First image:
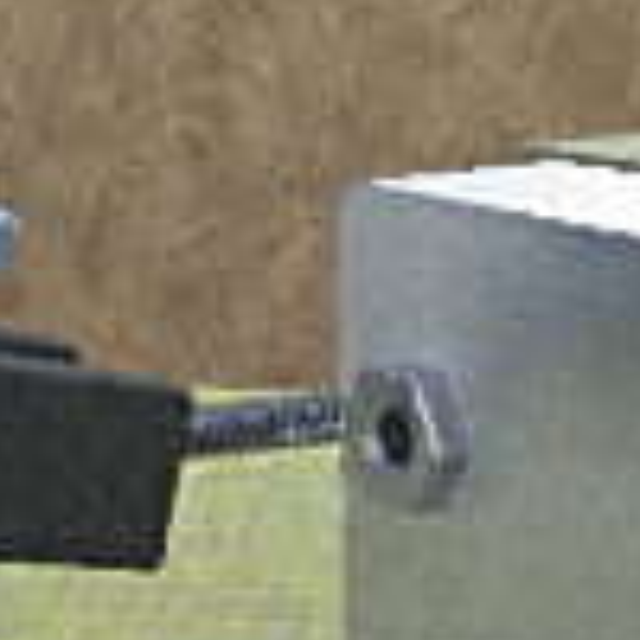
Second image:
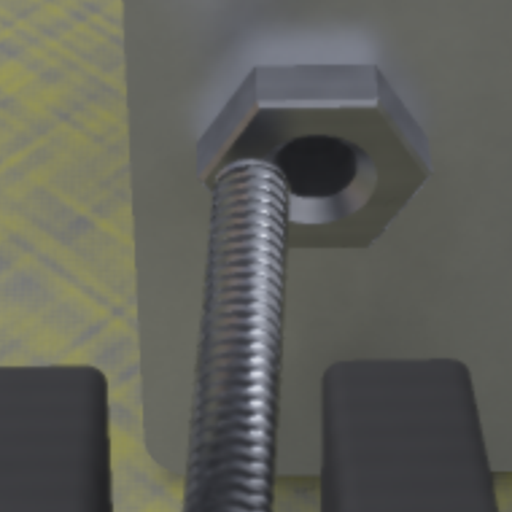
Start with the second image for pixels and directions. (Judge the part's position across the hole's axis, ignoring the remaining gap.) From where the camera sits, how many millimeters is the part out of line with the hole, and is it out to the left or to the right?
5 mm, to the left
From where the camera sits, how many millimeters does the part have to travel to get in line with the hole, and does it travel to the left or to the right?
5 mm, to the right
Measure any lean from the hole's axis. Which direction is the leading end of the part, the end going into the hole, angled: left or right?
right
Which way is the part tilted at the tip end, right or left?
Right
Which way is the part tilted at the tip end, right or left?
Right
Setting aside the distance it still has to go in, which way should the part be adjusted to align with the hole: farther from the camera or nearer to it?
Farther
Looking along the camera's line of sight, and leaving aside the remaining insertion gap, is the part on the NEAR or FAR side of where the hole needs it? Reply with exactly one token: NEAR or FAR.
NEAR
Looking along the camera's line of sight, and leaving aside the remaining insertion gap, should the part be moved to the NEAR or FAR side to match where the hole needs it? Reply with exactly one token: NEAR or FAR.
FAR
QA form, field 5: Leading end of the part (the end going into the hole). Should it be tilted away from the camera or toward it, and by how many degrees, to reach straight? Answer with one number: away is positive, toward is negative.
-3°
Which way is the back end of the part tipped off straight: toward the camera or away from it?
The back end is tipped toward the camera.
